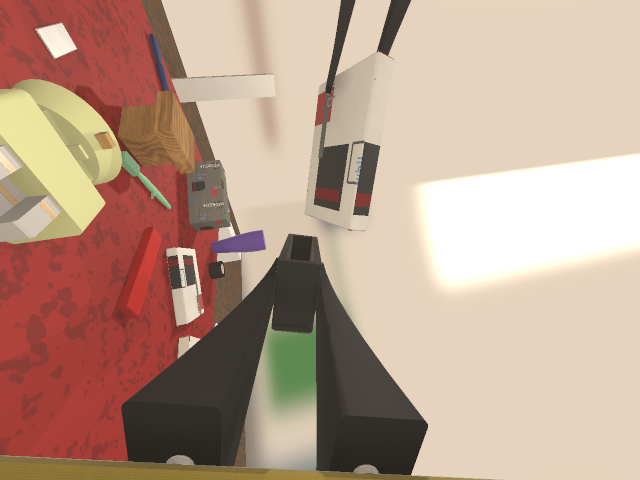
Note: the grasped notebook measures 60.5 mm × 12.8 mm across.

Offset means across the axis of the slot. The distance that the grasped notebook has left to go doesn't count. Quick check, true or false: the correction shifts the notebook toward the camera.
True
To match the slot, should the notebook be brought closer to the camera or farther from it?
Closer
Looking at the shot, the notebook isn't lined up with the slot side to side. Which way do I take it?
Left
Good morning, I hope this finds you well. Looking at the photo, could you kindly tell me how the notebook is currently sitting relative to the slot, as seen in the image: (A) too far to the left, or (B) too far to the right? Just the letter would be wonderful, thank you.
B
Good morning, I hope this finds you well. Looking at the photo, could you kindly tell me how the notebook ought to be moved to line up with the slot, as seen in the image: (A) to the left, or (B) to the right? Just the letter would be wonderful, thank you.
A
